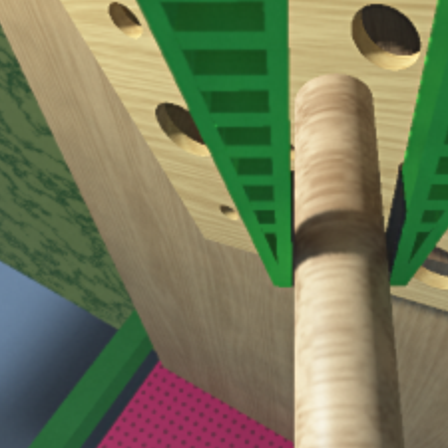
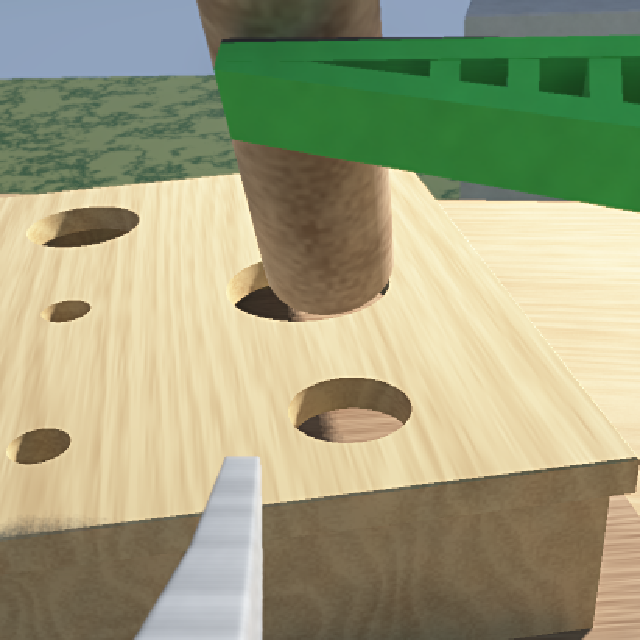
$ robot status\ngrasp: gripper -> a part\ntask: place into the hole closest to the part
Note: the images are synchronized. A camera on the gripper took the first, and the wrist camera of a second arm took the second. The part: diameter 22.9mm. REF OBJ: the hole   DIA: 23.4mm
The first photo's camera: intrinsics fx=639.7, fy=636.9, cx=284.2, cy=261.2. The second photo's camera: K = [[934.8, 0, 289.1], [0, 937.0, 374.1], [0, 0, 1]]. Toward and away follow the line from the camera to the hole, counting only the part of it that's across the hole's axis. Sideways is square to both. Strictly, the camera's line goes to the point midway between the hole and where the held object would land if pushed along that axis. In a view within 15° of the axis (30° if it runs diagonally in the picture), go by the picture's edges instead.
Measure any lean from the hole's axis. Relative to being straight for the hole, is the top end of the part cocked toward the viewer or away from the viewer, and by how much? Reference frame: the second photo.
Toward the viewer, 29.5°
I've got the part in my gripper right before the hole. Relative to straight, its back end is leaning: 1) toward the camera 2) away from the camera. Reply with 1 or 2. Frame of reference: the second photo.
1
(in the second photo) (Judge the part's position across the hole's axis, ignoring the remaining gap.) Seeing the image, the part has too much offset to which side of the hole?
The left
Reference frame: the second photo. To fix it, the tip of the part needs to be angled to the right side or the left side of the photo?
It needs to be angled to the left side.
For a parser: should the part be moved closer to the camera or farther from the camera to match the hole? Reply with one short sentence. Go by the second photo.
It should be moved closer to the camera.
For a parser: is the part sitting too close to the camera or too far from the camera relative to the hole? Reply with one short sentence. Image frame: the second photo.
It is too far from the camera.
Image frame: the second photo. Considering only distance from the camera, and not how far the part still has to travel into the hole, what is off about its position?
It is too far from the camera
